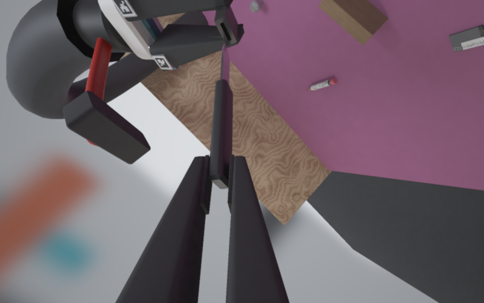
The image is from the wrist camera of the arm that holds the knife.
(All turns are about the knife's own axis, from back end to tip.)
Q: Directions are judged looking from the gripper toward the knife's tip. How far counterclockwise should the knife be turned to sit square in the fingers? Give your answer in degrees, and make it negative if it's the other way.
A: -15
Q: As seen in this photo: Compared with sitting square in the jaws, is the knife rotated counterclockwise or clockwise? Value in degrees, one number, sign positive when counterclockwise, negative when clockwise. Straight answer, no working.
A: 15
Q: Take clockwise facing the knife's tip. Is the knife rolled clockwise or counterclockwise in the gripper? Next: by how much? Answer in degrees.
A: Clockwise, 15 degrees
